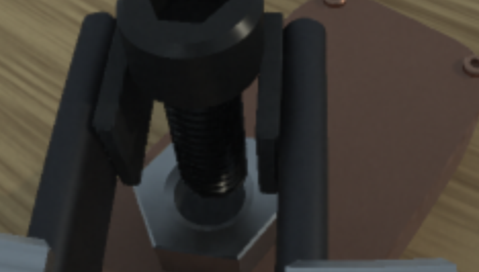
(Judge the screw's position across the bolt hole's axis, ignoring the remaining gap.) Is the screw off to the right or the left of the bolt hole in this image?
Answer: The right

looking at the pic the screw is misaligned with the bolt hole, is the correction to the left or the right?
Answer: to the left

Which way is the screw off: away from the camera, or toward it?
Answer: away

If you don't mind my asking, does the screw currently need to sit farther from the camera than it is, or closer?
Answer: closer

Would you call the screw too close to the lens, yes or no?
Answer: No
